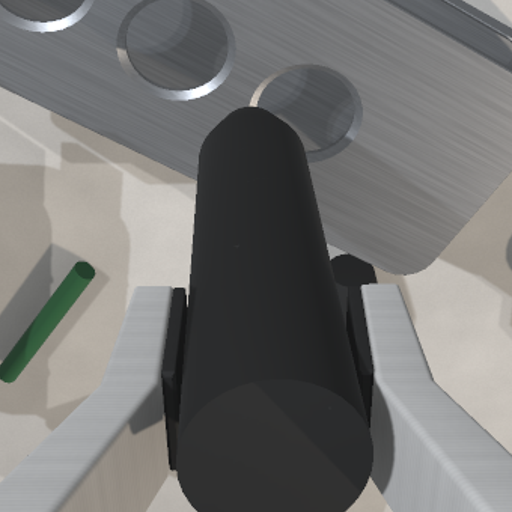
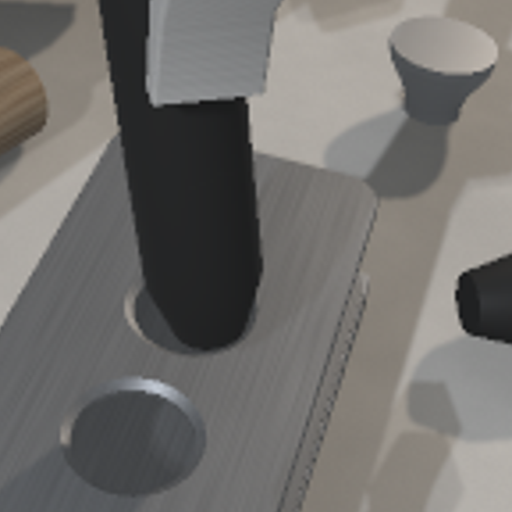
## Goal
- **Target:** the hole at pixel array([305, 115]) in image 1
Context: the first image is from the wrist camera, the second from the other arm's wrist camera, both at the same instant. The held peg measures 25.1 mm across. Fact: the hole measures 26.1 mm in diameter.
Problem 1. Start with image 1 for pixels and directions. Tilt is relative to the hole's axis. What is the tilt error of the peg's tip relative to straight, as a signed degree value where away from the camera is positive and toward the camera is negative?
+8°
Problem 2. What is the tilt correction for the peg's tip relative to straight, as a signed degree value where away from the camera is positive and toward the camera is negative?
-8°
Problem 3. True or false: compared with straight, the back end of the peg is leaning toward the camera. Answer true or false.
true
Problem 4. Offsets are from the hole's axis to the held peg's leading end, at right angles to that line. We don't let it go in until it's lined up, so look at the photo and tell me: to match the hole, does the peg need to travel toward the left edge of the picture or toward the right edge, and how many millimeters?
Toward the right edge, 14.4 mm
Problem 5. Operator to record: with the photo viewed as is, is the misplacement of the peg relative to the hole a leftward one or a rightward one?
Leftward
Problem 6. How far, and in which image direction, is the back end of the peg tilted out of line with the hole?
3° to the right
